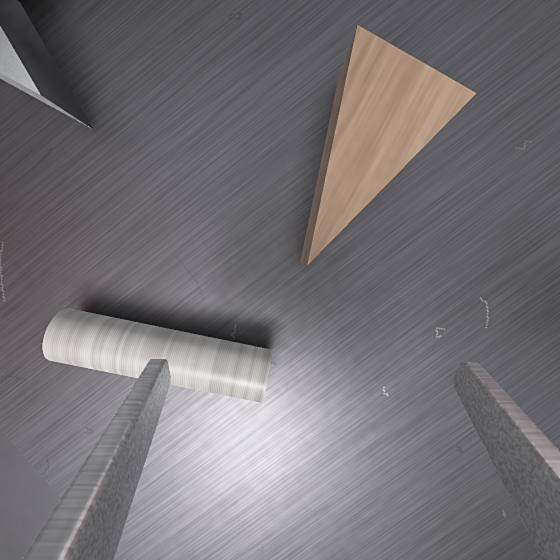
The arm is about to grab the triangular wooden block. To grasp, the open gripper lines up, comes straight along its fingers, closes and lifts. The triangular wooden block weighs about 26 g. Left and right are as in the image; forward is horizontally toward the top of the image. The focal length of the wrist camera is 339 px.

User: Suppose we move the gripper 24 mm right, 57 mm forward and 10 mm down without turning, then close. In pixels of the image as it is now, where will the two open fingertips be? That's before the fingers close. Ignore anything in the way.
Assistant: (260, 156) and (530, 161)

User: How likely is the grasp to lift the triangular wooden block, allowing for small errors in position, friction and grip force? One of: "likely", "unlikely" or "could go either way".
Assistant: unlikely
